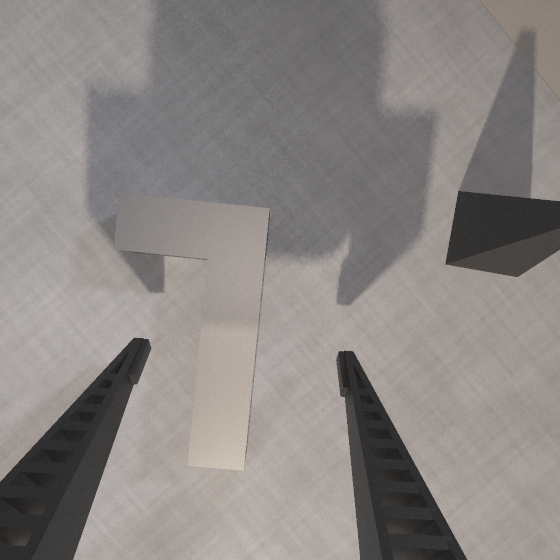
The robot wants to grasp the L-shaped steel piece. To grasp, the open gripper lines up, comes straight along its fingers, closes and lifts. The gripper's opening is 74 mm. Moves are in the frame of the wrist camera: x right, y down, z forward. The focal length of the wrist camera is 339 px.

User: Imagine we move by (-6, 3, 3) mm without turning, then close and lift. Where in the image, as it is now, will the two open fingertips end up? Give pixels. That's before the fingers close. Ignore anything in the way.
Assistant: (138, 348) and (321, 359)

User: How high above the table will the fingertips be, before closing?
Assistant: 13 mm

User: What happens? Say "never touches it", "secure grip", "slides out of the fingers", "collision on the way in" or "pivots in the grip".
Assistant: secure grip
